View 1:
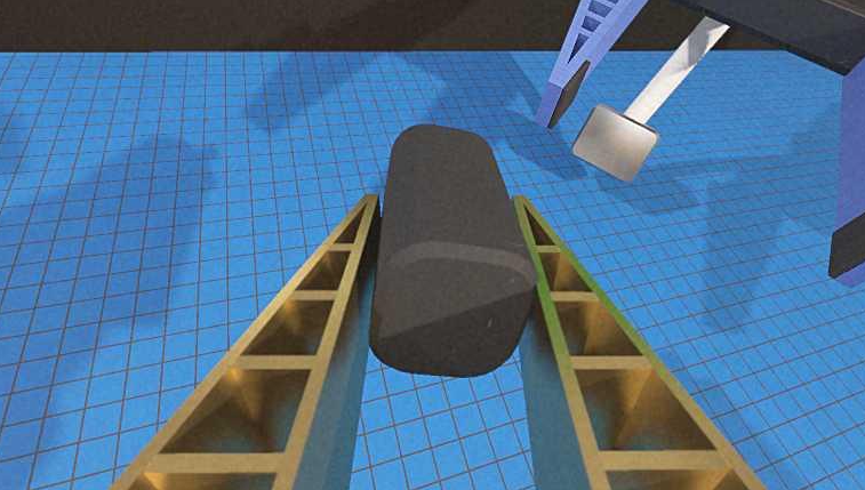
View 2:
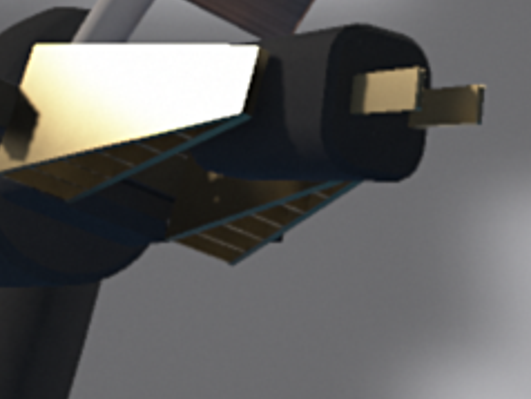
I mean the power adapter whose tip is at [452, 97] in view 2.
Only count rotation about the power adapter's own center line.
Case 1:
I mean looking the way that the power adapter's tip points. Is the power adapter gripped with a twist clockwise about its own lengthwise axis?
yes
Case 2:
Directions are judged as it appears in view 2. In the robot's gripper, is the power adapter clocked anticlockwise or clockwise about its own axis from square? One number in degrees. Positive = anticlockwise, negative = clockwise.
+12
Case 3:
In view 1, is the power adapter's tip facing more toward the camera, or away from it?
away
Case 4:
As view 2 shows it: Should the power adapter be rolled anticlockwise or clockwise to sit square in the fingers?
clockwise
